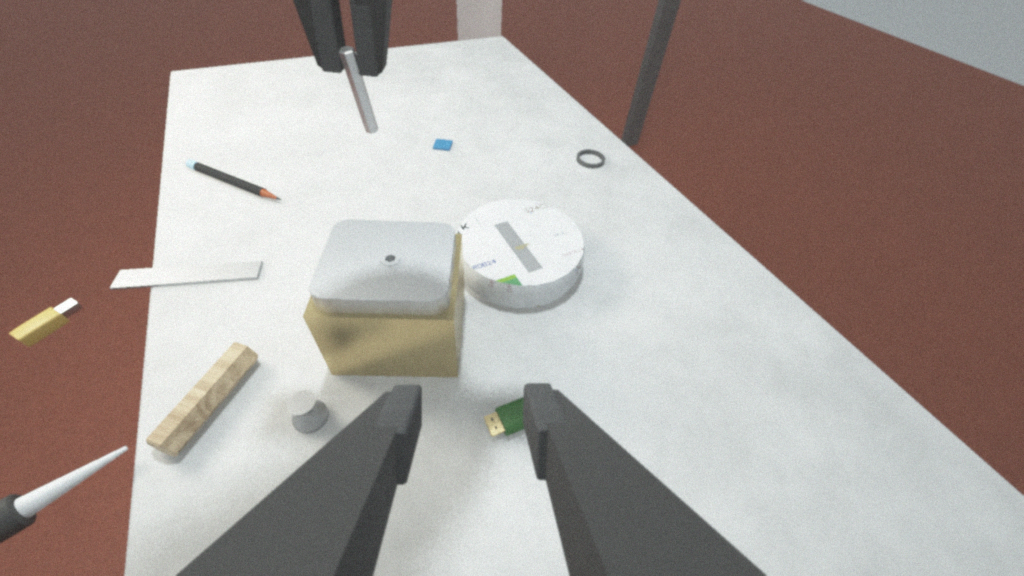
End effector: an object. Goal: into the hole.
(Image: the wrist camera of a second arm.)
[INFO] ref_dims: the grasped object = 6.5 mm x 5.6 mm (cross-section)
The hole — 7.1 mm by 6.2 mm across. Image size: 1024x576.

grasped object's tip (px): (372, 130)
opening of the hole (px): (390, 258)
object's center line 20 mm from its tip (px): (359, 90)
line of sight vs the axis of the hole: 46 deg
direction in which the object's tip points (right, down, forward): [0.02, 0.58, 0.81]
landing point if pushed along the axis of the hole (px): (397, 258)
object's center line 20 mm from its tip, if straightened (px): (363, 88)
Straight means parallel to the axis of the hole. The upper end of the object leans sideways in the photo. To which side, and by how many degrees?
Left, 6°
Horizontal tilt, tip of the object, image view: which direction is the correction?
Left
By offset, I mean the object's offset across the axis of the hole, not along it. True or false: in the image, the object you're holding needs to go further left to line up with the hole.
True
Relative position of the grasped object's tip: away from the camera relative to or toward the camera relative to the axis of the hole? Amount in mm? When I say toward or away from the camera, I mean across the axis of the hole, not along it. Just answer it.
1.6 mm toward
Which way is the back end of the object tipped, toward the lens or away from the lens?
Toward the lens
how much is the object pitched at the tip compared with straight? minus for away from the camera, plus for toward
-4°
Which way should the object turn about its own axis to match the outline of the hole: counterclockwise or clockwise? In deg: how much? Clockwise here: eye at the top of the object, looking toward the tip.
Hard to tell from this view: probably between 23 deg clockwise and 9 deg counterclockwise. I'd look again from closer, or from another side.
